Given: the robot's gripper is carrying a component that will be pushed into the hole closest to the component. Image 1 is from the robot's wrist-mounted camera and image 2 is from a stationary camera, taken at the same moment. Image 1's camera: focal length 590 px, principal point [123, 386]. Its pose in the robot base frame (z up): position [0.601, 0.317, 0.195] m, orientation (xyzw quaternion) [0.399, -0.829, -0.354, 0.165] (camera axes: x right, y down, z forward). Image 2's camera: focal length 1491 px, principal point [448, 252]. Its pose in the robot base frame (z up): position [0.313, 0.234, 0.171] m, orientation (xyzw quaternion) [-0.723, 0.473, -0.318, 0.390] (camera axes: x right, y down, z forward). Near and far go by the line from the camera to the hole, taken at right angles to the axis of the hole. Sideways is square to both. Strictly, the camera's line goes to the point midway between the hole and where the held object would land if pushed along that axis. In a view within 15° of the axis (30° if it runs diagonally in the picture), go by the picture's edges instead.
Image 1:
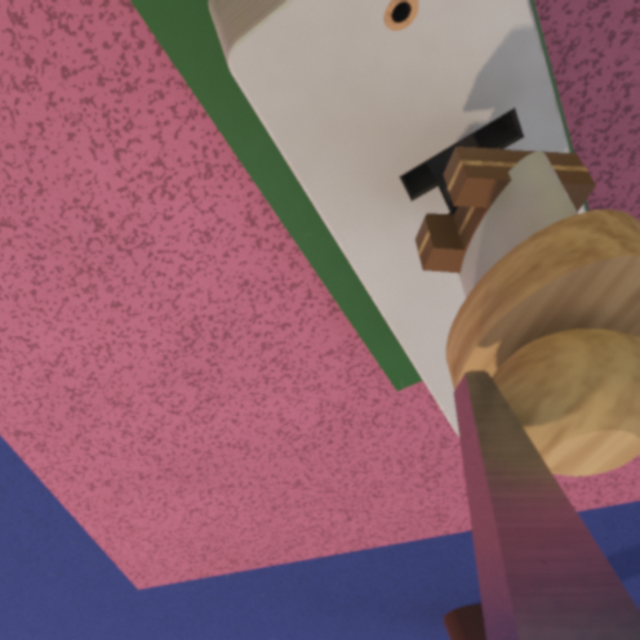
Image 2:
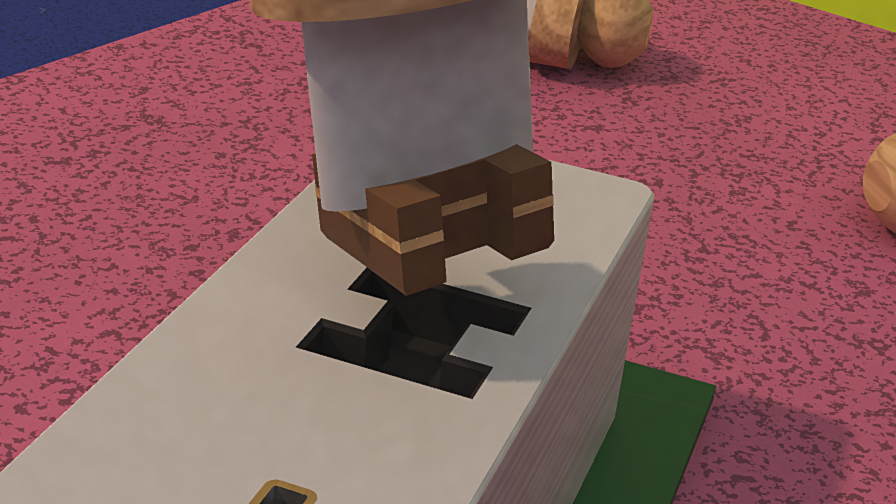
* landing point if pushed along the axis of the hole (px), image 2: [428, 314]
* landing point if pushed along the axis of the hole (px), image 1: [467, 172]
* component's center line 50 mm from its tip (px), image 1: [551, 353]
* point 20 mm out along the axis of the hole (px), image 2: [429, 208]
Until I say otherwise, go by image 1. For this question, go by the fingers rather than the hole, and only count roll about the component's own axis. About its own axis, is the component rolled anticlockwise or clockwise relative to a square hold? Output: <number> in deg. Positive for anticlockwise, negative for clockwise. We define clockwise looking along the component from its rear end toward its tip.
0
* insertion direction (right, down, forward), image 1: [0.01, -0.72, 0.70]
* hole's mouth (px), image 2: [417, 326]
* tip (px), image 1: [487, 196]
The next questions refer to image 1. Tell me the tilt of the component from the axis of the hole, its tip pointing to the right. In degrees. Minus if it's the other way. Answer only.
9
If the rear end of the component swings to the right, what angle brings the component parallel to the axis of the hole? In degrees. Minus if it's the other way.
9
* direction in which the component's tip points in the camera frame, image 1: [0.15, -0.78, 0.61]
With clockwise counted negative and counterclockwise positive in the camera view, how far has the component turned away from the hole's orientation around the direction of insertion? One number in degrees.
-38°
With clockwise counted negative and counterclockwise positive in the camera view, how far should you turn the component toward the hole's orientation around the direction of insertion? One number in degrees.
+38°
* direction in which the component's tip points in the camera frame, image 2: [0.06, 0.90, 0.43]
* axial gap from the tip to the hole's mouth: 12 mm
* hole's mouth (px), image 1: [471, 184]
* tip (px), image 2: [435, 242]
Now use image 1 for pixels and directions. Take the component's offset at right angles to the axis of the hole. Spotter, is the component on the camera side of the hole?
Yes
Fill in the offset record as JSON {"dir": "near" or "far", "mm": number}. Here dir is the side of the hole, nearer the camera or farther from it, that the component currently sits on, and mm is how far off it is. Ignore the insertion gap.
{"dir": "near", "mm": 4}
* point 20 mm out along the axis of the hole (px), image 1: [505, 225]
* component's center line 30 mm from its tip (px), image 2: [421, 46]
